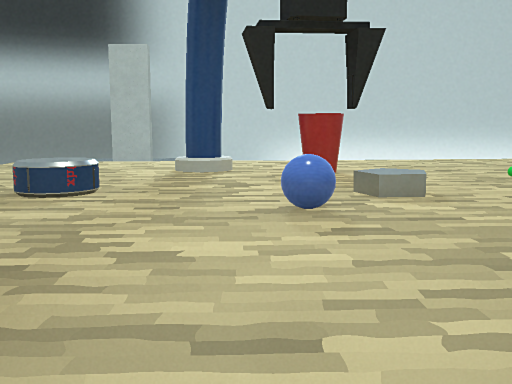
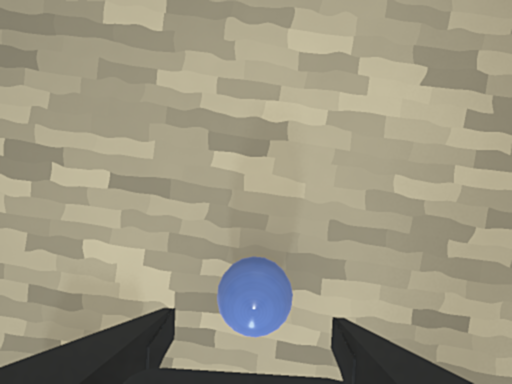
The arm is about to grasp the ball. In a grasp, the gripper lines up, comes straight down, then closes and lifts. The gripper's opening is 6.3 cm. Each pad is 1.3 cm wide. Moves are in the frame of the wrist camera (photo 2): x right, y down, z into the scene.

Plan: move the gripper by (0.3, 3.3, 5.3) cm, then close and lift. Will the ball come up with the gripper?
No.
